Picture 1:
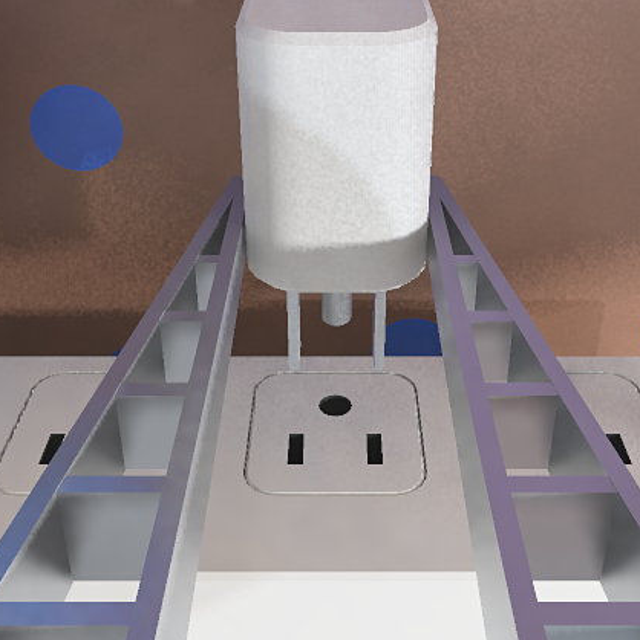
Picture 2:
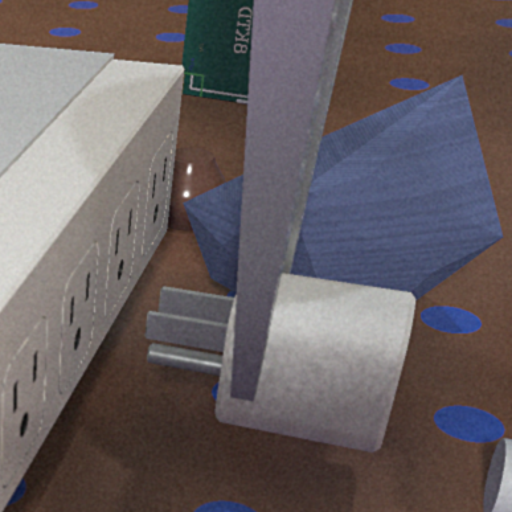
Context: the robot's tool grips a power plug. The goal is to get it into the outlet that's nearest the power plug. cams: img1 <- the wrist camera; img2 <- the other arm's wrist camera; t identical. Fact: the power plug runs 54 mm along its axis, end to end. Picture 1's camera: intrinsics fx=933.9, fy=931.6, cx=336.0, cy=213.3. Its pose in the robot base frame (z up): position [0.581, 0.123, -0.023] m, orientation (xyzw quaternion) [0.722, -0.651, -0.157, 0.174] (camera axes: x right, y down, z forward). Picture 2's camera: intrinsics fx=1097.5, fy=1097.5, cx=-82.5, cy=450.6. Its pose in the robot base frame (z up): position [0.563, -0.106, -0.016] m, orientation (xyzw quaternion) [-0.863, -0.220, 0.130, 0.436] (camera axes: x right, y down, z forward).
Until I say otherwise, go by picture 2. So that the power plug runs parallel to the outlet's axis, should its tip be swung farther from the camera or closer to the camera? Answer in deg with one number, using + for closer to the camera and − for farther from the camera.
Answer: 0.0

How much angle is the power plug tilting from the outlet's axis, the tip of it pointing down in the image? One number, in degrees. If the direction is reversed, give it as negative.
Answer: 0.0

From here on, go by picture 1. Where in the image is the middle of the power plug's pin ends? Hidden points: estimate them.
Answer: (336, 340)

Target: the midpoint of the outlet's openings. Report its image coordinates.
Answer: (335, 427)

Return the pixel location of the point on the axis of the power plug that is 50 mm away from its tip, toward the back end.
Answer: (336, 30)

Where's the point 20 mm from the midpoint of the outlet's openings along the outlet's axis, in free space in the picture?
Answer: (335, 327)

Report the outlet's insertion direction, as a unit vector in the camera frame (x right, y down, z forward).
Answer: [0.00, 0.89, 0.45]

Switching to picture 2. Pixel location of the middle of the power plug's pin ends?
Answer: (151, 331)

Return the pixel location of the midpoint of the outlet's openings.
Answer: (78, 317)

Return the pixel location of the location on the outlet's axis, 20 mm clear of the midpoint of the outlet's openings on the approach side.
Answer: (161, 332)

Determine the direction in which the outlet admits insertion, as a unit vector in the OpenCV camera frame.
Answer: [-0.92, -0.21, 0.34]

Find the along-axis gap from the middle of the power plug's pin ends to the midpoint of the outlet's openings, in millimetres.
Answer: 18 mm

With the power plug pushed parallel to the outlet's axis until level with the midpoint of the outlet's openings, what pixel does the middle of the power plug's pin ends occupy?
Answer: (78, 318)

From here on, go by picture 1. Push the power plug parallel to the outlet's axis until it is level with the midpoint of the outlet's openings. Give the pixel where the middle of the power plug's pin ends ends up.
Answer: (336, 427)
